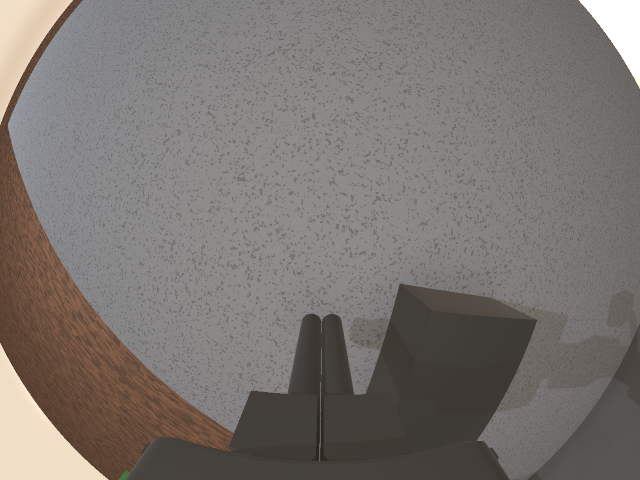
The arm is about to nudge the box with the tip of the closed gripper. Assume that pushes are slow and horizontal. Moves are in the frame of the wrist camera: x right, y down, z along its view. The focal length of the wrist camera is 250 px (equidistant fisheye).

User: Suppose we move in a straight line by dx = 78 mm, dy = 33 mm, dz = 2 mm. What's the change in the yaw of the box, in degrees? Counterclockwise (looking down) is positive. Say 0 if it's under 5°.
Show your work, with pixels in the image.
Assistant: The push goes from (321, 328) to (425, 361).
In the image, it goes mostly right.
The center of mass is at (443, 374). Projected to the push's height, it's at (436, 365).
The push's line passes through the center of mass.
Pushing right, through the center of mass, slides it with almost no turn.
Answer: 0

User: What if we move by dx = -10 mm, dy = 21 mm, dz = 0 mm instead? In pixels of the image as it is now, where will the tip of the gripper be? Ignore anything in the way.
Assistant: (307, 355)

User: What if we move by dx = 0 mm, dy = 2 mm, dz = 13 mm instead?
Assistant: (322, 324)
